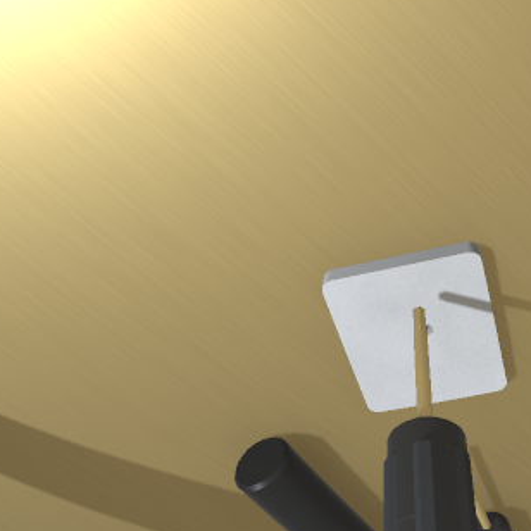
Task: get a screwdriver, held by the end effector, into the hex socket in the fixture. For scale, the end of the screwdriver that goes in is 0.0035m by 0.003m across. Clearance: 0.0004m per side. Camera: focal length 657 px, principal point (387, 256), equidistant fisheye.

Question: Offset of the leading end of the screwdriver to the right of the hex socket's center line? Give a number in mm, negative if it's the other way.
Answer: -1.8
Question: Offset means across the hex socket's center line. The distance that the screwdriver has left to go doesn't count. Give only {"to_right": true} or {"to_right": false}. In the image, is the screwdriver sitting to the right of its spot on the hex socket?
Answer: {"to_right": false}
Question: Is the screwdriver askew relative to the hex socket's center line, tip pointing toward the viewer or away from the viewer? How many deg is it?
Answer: 0°
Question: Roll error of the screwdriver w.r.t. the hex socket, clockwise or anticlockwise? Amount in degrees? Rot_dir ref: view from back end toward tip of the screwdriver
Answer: Unclear from this view: probably between 33° clockwise and 11° anticlockwise. A closer look or another angle would help.
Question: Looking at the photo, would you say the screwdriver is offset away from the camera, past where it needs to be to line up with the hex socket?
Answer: No
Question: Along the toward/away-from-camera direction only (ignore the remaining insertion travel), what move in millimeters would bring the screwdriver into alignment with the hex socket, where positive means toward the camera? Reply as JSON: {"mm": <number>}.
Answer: {"mm": -14.6}
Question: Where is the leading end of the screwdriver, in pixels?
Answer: (418, 311)
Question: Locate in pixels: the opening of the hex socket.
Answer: (426, 329)
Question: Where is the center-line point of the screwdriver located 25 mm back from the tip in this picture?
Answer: (422, 376)
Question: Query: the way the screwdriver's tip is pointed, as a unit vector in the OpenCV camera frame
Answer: [0.00, -0.55, 0.84]
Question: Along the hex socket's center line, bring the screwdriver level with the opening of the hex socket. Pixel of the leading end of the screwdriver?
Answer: (418, 289)
